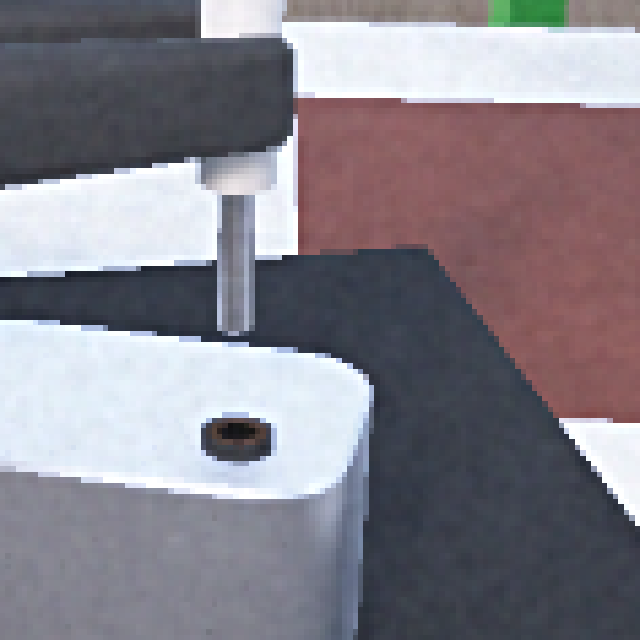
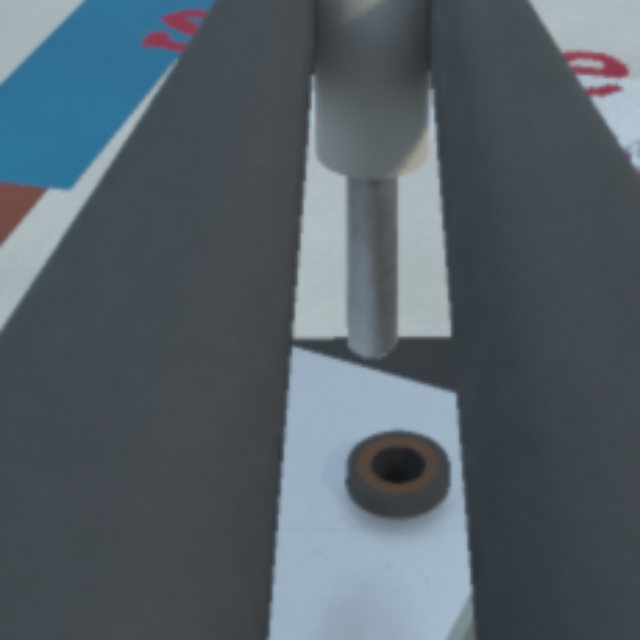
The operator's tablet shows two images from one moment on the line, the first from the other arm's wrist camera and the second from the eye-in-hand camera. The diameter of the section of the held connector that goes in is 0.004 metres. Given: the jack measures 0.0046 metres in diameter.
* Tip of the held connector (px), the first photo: (233, 330)
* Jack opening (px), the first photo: (237, 432)
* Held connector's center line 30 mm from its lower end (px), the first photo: (240, 74)
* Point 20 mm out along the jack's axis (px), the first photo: (242, 272)
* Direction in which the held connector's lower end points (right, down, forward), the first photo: [-0.03, 0.84, 0.55]
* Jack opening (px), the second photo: (398, 465)
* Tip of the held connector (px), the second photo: (372, 347)
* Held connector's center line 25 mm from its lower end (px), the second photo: (372, 66)
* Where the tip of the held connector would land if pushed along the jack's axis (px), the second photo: (372, 467)
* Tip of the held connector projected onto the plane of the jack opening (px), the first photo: (231, 423)

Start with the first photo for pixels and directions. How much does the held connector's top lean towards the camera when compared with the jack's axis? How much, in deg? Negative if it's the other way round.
0

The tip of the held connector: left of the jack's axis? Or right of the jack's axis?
Left

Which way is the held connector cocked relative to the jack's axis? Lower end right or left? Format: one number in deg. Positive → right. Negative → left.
0

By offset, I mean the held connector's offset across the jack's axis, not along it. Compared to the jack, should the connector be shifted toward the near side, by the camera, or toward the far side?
Toward the near side, 2.0 mm.

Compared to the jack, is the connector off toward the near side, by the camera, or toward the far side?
Toward the far side, 2.0 mm.
